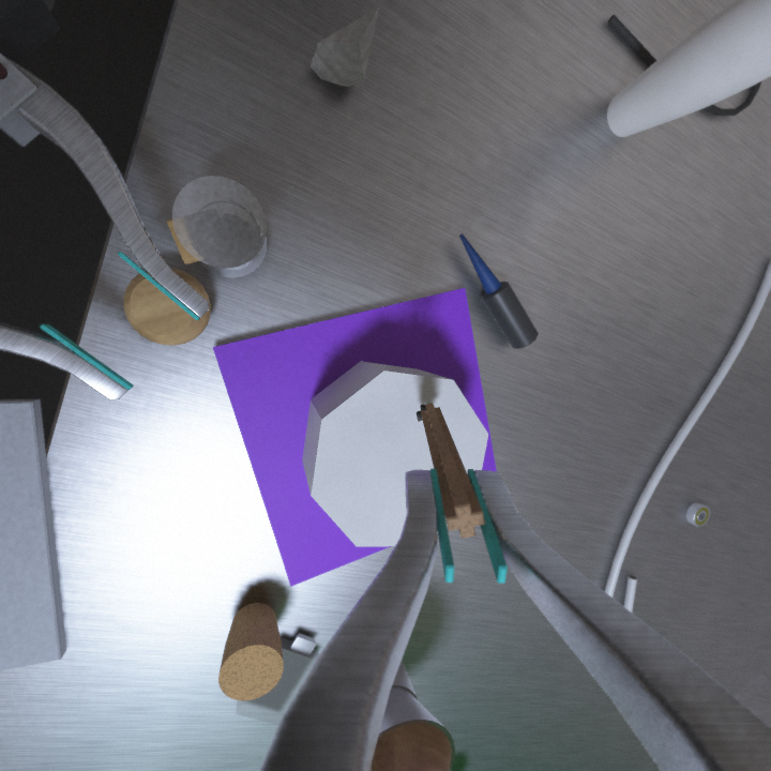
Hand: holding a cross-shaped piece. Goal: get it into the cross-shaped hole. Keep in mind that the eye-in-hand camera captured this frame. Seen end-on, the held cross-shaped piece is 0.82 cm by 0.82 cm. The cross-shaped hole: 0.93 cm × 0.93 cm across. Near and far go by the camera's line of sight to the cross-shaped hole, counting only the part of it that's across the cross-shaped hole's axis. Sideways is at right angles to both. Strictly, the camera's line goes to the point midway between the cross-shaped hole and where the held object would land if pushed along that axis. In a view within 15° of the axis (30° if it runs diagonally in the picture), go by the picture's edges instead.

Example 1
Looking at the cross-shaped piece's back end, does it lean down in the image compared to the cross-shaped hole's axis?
Yes

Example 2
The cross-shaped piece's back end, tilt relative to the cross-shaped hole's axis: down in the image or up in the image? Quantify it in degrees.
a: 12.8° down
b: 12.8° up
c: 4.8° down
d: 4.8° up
a
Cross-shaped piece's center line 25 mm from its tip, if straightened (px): (458, 427)
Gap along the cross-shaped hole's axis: 8 mm
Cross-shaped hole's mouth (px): (426, 413)

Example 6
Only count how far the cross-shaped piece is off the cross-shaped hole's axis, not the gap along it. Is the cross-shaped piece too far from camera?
No

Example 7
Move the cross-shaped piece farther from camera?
Yes
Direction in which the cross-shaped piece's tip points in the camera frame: [0.02, -0.23, 0.97]

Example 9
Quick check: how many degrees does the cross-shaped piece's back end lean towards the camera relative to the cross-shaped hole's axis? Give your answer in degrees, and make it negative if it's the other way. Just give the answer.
13.4

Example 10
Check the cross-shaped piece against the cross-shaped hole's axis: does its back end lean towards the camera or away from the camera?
Towards
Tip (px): (430, 412)
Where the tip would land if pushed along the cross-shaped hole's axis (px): (423, 408)

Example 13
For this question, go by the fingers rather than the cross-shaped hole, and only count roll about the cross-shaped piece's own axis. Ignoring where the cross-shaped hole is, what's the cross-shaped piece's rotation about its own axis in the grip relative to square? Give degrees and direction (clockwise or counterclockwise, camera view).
12.9° counterclockwise

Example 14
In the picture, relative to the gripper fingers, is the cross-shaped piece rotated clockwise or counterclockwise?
It's rotated counterclockwise.
